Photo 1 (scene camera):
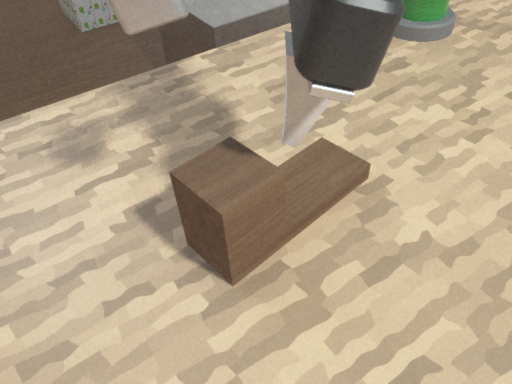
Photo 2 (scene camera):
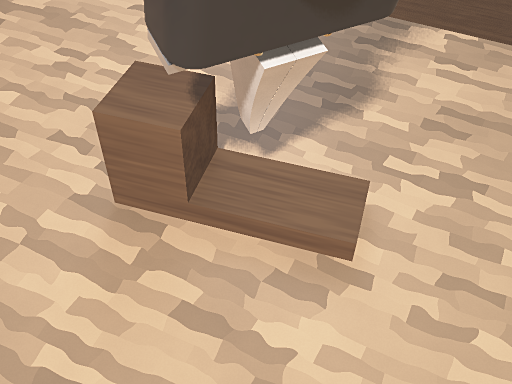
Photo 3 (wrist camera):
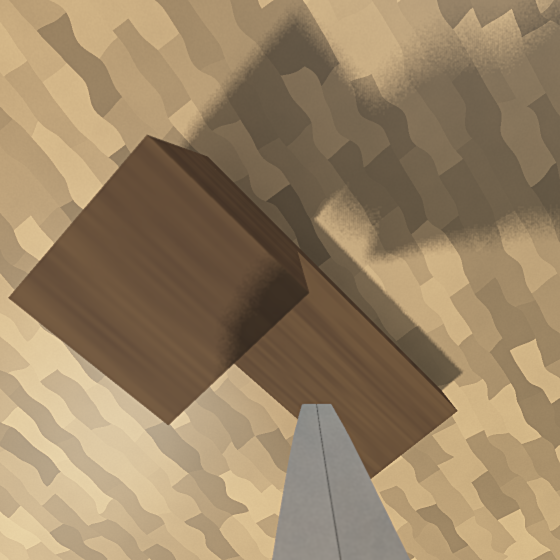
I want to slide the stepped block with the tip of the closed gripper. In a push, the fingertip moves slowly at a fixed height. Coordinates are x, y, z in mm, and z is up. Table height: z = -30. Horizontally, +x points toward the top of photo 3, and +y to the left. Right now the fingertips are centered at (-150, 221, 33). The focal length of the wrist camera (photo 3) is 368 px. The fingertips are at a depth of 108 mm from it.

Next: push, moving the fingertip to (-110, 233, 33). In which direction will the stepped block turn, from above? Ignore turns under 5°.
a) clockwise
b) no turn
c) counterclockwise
c
